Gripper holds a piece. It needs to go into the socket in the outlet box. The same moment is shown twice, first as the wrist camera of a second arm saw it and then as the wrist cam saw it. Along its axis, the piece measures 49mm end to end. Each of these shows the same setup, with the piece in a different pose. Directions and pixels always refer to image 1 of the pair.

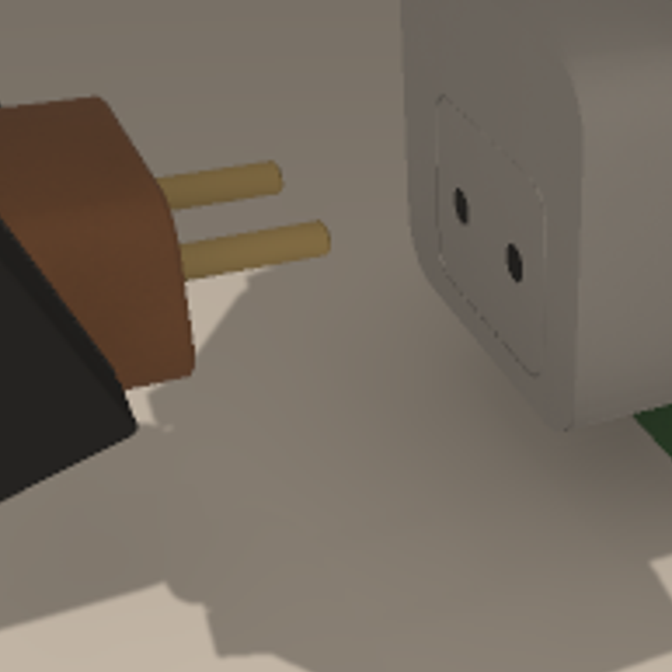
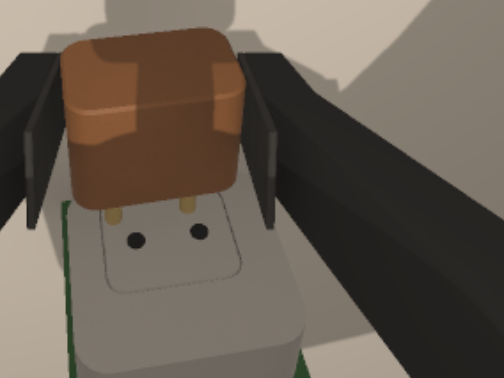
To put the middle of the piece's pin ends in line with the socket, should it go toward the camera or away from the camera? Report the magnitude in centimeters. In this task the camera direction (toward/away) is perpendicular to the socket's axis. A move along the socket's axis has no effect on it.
Away, 1.3 cm
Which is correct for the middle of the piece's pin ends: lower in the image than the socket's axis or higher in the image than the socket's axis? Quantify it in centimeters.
Higher, 0.8 cm
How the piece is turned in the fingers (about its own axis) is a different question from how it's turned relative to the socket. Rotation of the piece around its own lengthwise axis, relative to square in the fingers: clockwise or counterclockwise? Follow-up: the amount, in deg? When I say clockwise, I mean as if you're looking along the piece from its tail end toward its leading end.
Counterclockwise, 10°
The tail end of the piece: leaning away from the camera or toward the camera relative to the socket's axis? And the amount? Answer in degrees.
0°
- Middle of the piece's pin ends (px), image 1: (302, 205)

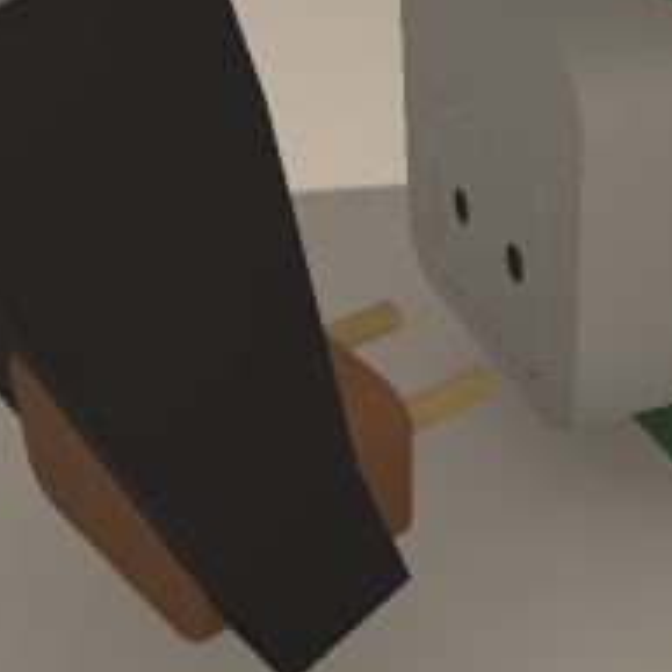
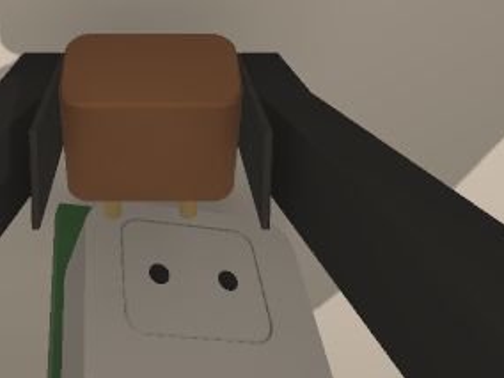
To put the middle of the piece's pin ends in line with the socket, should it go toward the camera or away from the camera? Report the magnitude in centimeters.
Away, 1.0 cm
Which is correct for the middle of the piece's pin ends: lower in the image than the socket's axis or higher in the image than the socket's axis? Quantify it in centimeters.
Lower, 1.4 cm
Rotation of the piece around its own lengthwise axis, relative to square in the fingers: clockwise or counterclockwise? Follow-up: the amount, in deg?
0°
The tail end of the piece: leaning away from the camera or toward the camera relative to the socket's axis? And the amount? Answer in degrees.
Toward, 14°
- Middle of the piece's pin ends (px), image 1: (439, 346)
